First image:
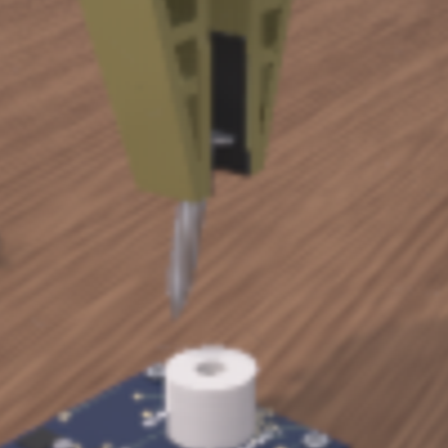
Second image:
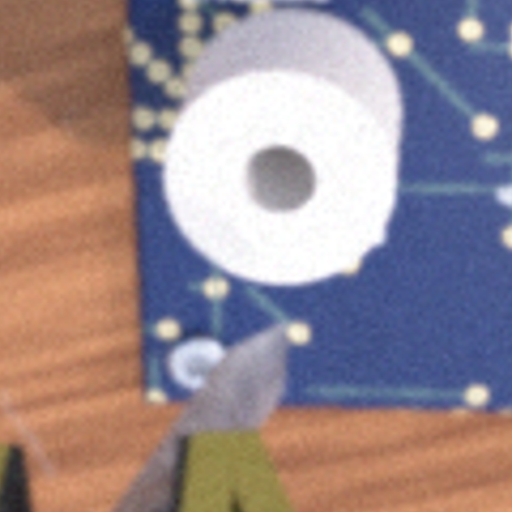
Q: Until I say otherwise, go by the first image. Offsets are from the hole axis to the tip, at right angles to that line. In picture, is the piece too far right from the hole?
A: No
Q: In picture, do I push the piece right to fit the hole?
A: Yes
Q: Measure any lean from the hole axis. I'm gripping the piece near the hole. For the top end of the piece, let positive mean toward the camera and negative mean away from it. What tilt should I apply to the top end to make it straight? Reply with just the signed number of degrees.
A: 10
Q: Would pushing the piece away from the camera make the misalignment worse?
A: Yes
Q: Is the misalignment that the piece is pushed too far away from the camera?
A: Yes
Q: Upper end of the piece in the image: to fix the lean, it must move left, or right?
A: left
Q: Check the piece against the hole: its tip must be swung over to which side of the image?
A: Right
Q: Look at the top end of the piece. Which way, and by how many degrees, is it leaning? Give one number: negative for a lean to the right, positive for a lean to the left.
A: -9°
